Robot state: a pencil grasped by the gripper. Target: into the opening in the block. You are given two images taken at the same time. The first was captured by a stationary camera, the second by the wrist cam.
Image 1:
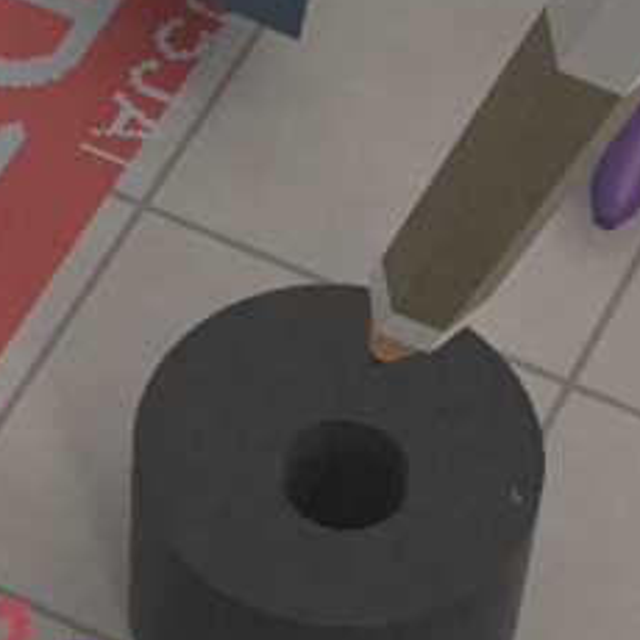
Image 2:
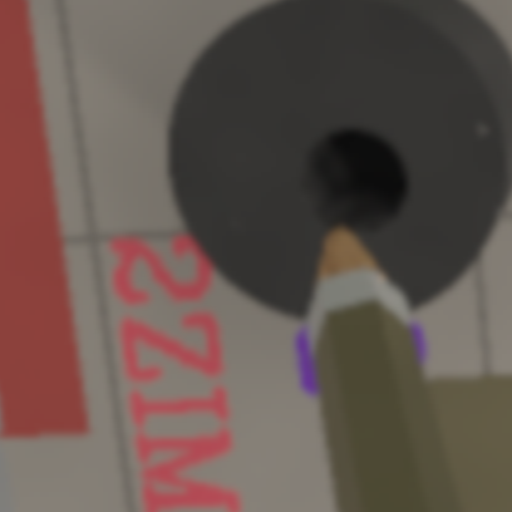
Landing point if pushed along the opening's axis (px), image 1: (362, 484)
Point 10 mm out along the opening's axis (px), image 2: (335, 201)
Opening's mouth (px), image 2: (354, 181)
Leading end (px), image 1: (376, 360)
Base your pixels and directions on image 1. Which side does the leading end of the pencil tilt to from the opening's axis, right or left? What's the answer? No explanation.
Left
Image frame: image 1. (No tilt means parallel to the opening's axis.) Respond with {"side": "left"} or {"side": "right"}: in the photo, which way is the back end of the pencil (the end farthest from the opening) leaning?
{"side": "right"}
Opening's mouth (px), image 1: (344, 474)
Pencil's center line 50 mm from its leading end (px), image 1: (511, 170)
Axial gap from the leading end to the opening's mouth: 18.7 mm
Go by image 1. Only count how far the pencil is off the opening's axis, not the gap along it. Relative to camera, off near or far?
Near
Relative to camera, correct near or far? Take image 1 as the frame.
Far
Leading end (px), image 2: (336, 221)
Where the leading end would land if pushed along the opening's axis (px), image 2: (371, 182)
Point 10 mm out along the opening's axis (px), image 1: (351, 409)
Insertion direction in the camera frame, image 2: [0.00, -0.23, 0.97]
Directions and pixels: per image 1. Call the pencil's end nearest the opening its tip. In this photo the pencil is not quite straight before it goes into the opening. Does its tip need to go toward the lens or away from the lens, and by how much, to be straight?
Toward the lens, 18.7°
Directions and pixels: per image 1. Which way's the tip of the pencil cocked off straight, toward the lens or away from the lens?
Away
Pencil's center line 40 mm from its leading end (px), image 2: (384, 447)
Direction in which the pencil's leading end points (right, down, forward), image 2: [-0.27, -0.44, 0.86]
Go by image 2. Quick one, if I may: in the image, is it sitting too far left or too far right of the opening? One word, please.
right
